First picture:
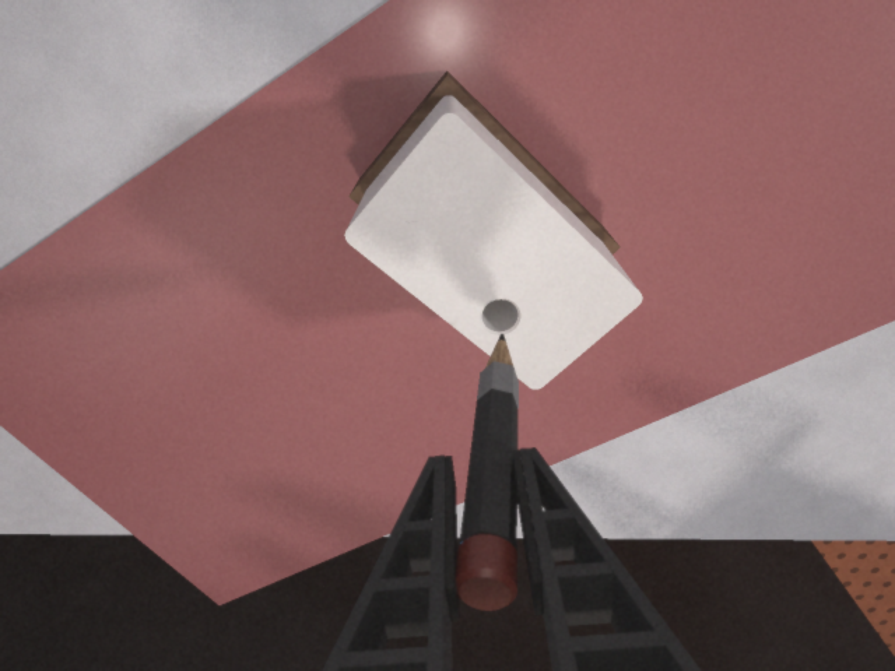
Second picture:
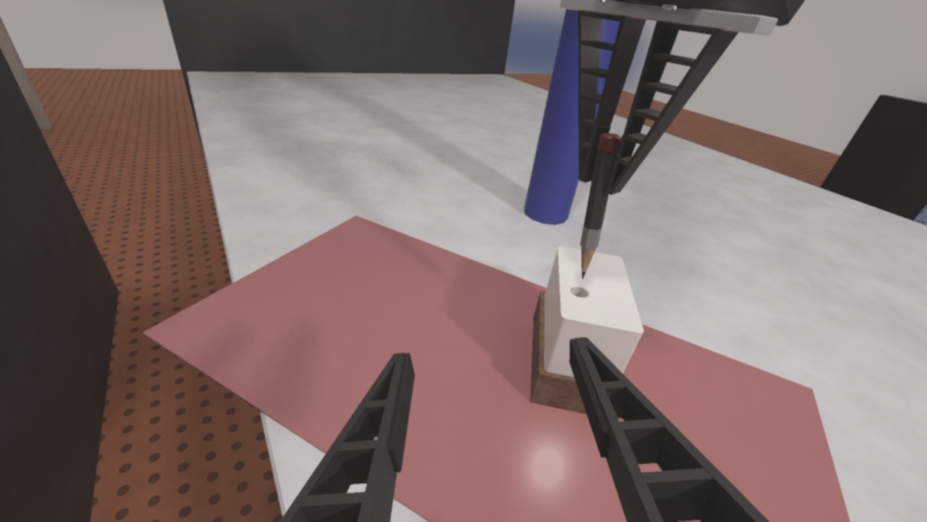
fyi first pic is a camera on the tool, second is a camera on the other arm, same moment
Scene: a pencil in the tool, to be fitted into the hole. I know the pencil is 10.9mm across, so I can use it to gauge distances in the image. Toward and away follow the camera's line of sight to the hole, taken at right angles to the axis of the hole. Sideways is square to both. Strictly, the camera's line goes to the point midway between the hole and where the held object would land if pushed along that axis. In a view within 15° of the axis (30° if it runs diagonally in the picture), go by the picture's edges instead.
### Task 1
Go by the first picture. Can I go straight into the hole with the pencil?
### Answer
No. Swing the pencil's back end 7 deg right, pivoting on its leading end. Shift the pencil 0.9 mm closer to the camera. Then guide it straight in.

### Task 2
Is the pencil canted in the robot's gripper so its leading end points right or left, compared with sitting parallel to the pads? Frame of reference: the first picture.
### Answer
Right
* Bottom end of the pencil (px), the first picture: (502, 335)
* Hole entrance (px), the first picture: (500, 317)
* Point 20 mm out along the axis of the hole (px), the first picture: (506, 347)
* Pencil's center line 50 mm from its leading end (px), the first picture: (495, 441)
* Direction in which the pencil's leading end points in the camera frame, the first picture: [0.12, -0.49, 0.86]
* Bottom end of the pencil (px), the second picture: (582, 278)
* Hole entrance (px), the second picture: (579, 291)
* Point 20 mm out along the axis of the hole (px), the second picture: (587, 266)
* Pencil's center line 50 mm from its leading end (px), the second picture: (596, 204)
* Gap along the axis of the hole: 10.5 mm
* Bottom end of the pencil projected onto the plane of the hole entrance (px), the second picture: (578, 291)
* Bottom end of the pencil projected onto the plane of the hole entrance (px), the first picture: (499, 319)

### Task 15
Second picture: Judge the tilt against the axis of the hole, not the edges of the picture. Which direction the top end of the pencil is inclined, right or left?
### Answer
It is inclined to the left.

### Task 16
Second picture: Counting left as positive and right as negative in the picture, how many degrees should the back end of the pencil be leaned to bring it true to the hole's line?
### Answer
-6°
